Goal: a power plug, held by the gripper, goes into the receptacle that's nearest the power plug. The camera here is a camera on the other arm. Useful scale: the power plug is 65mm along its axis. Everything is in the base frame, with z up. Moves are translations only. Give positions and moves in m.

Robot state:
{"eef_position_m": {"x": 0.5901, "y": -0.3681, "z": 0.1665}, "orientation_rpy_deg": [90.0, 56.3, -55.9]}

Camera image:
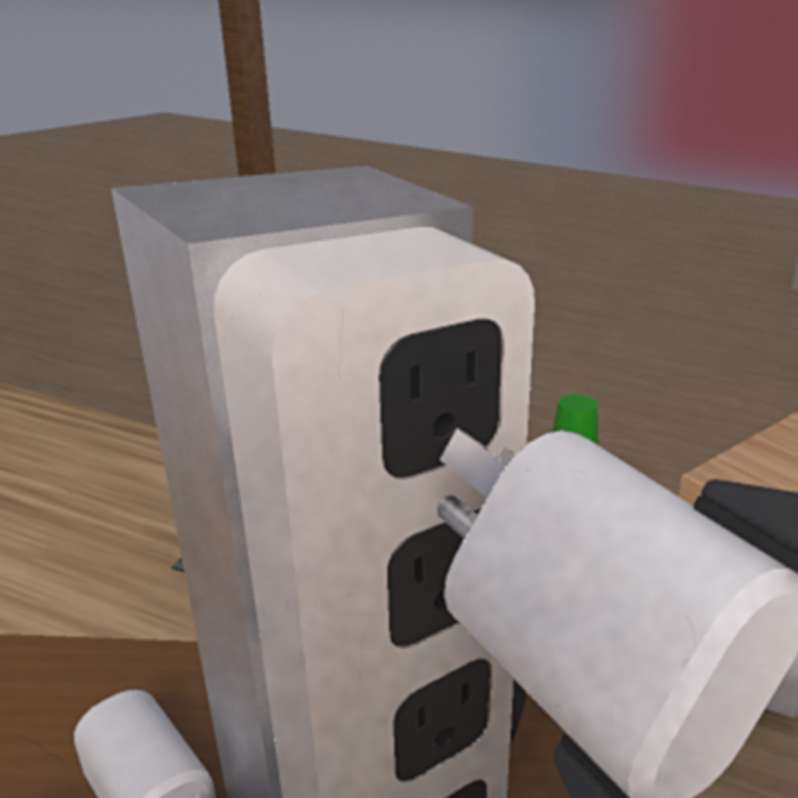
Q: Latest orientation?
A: [90.0, 56.3, -55.9]
